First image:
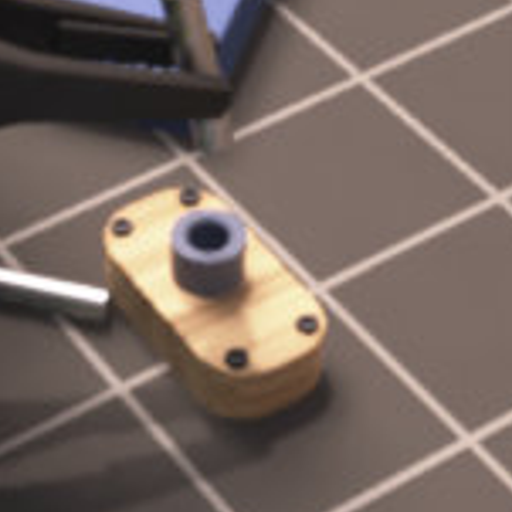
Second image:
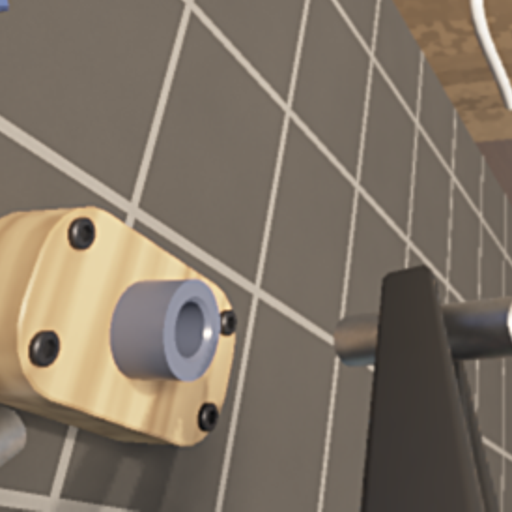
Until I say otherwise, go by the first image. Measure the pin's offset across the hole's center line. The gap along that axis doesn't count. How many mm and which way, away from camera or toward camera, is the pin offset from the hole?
3 mm toward the camera.
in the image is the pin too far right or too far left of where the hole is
too far right
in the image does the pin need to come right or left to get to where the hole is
left
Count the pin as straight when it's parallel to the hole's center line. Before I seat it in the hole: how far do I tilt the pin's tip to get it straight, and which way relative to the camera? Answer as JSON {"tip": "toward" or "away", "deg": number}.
{"tip": "away", "deg": 17}
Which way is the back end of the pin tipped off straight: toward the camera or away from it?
The back end is tipped away from the camera.
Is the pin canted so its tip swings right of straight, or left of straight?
Right
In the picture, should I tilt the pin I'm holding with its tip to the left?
Yes
